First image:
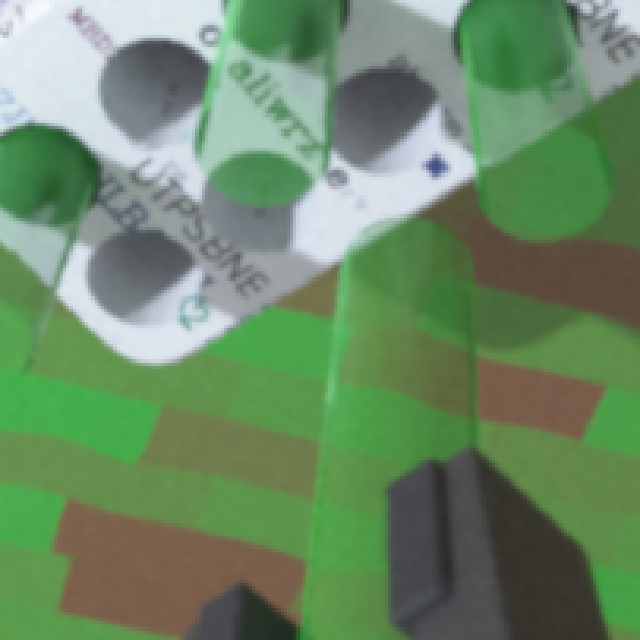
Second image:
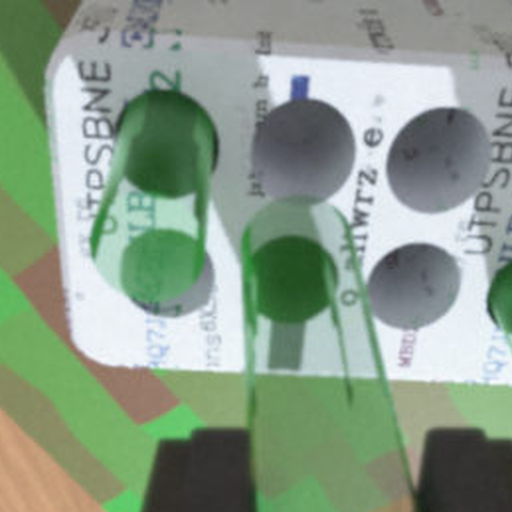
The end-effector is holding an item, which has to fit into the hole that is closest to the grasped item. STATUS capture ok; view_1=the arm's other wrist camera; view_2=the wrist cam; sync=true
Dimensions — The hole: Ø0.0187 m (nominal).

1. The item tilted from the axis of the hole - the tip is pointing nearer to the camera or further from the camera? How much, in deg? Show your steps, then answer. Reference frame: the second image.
If it were straight, the item would be seen about 25° from end-on
It's seen about 27° from end-on
Its rear end leans 27 - 25 = 2° further from the camera, so its tip points nearer to the camera
=> Nearer, 2°
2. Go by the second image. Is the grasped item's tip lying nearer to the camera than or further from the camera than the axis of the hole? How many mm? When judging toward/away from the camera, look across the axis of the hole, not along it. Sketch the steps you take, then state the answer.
The second image: tip at (296, 248), hole at (303, 154)
The first image: tip at (407, 268), hole at (384, 122)
Let g be the gap along the axis, d the offset away from the second image's camera, and s the offset to the right in the second image
s ≈ -2.8 mm
In the second image it looks 11.9 mm out along the axis: 0.34 g + 0.94 d + 0.02 s = 11.9
In the first image it looks 18.1 mm out along the axis: 0.49 g - 0.56 d + 0.66 s = 18.1
Solving: g = 39.1 mm, d = -1.4 mm
=> Nearer, 1.4 mm
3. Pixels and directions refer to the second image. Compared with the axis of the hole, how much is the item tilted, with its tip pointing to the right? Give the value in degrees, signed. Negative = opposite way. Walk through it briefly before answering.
Tip at (296, 248)
50 mm back along its center line: (328, 480)
If it were straight, that would be at (320, 468)
The difference has a component of 6.7 px to the right
At about 9.94 px/mm, that's 6.7 / 9.94 = 0.7 mm
Its rear end leans asin(0.7 / 50) = 1° that way, so its tip points to the left
=> -1
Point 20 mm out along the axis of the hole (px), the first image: (384, 193)
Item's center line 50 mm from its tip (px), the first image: (395, 582)
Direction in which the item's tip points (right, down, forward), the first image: [0.05, -0.40, 0.92]
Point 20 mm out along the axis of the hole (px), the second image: (309, 200)
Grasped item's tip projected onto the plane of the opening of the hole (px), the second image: (286, 149)
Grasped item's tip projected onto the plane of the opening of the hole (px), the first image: (403, 114)
